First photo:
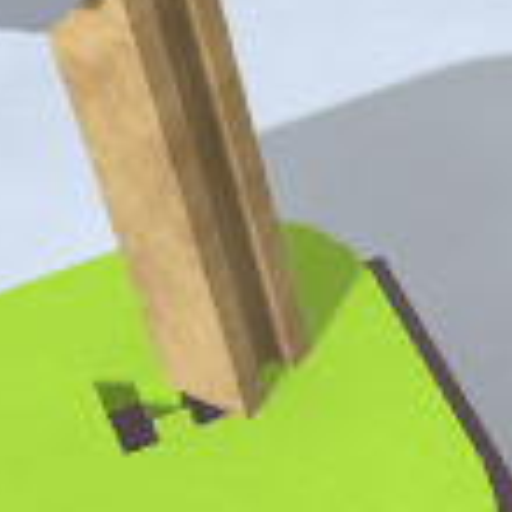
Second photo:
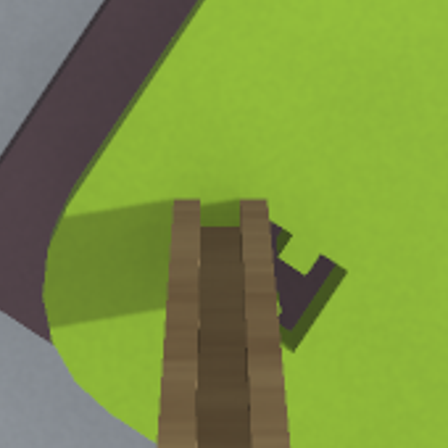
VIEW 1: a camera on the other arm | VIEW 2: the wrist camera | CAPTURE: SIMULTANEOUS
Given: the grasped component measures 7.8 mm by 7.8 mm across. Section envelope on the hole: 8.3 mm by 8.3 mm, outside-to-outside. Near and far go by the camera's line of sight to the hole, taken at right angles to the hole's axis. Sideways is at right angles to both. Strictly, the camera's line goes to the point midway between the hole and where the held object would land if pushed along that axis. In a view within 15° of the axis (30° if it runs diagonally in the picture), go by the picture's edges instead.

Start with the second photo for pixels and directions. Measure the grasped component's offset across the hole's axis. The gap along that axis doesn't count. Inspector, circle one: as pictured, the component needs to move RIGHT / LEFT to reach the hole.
Right
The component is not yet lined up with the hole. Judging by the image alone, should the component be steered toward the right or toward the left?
Toward the right
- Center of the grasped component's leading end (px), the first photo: (238, 366)
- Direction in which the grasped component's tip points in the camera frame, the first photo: [0.04, 0.67, 0.74]
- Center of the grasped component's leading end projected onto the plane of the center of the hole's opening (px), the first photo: (238, 368)
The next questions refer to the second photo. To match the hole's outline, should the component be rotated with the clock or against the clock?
with
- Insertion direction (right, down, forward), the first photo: [0.04, 0.67, 0.74]
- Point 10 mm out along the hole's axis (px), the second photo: (284, 341)
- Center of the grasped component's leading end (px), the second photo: (220, 245)
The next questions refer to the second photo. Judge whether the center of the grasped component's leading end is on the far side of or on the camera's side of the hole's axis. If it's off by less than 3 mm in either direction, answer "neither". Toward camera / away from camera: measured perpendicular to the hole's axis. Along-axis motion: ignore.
Camera's side
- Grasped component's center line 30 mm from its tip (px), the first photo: (147, 60)
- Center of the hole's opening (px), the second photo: (279, 285)
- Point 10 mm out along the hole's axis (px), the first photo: (130, 304)
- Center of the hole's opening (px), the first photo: (162, 396)
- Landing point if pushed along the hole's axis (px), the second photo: (220, 245)
